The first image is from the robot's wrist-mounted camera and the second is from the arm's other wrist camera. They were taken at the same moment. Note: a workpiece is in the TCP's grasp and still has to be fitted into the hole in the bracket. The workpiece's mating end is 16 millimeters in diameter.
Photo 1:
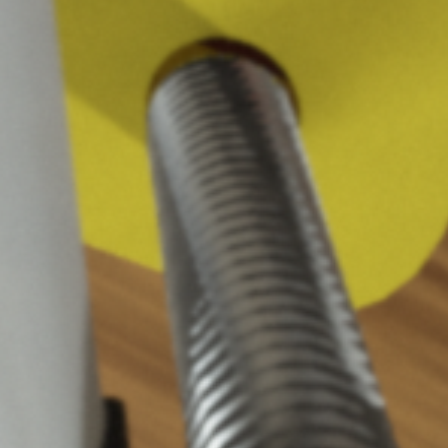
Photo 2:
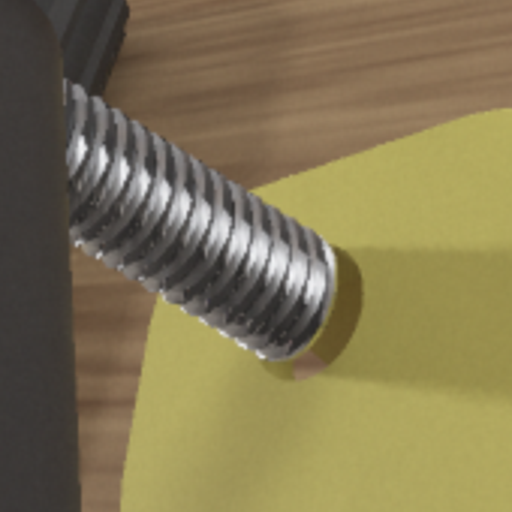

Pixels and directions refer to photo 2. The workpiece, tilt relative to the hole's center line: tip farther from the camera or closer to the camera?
closer
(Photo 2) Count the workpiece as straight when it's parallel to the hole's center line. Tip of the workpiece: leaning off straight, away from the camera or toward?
Toward
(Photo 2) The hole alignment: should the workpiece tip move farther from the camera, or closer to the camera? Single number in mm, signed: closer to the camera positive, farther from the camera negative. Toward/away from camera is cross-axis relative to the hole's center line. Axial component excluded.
0
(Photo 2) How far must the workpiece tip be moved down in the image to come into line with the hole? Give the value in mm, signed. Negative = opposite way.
0
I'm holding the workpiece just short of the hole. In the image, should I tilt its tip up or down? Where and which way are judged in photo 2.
Down
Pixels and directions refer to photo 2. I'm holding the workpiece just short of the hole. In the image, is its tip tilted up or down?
Up
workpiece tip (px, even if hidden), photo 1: (218, 124)
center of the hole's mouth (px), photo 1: (223, 115)
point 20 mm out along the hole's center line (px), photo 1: (210, 192)
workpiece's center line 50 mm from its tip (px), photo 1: (269, 350)
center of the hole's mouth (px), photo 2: (306, 310)
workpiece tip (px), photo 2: (295, 297)
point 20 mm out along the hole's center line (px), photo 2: (197, 218)
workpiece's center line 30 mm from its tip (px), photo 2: (102, 180)
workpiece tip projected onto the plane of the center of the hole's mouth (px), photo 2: (308, 308)
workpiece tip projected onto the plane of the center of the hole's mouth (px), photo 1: (220, 115)
